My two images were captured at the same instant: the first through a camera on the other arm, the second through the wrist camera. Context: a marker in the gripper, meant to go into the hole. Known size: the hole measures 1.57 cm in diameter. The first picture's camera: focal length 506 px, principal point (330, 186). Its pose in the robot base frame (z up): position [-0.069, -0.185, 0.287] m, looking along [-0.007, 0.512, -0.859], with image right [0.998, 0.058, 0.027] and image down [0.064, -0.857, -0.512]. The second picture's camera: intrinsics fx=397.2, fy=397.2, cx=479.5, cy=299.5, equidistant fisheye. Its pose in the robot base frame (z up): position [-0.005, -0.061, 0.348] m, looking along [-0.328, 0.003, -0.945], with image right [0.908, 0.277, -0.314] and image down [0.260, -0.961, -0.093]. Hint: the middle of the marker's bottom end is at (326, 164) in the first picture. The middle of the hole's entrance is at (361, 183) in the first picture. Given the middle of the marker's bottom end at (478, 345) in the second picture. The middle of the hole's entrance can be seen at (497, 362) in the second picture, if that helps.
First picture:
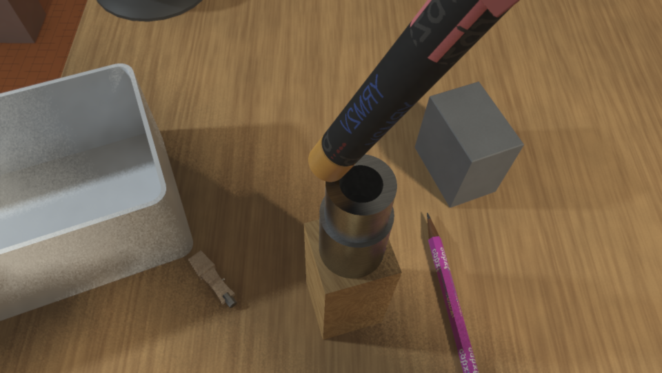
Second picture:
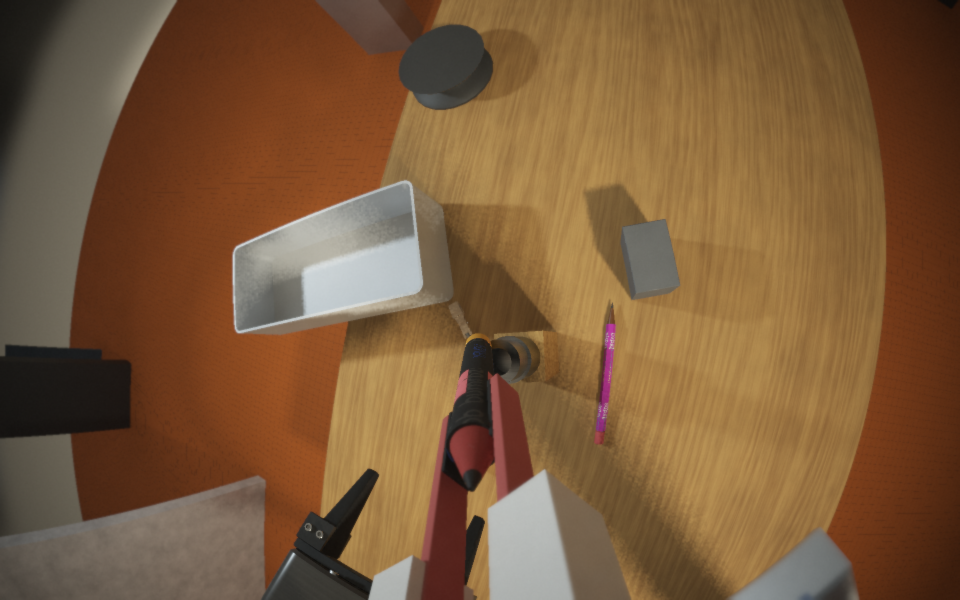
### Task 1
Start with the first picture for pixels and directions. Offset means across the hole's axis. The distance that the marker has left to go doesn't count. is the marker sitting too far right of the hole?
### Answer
no
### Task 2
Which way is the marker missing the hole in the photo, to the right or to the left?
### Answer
It's missing it to the left.
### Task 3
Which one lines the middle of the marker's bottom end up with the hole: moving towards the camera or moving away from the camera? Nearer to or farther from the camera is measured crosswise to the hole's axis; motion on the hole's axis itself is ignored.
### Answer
Towards
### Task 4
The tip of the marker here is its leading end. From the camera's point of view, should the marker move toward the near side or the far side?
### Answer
Toward the near side.
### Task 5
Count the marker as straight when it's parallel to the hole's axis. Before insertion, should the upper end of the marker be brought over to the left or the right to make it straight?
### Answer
left
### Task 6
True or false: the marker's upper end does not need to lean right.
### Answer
true
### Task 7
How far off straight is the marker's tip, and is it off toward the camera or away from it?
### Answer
5°, away from the camera
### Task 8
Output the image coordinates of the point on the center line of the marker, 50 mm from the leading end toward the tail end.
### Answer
(391, 89)
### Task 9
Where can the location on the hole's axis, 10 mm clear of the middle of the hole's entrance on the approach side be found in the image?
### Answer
(363, 168)
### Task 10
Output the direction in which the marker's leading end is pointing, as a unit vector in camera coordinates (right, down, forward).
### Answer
[-0.37, 0.37, 0.85]
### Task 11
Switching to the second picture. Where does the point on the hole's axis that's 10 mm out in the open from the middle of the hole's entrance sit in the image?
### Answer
(492, 363)
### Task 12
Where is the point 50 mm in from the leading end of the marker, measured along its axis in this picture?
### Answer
(477, 369)
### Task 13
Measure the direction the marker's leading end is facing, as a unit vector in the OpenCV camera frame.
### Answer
[0.01, -0.10, 0.99]
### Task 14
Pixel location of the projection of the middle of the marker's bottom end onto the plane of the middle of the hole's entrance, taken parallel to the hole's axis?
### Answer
(479, 345)
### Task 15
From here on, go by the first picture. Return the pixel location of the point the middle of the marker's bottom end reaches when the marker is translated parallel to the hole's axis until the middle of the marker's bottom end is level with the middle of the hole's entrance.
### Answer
(326, 167)
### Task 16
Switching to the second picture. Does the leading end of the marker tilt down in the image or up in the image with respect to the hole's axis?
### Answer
Up
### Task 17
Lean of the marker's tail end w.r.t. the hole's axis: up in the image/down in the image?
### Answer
Down
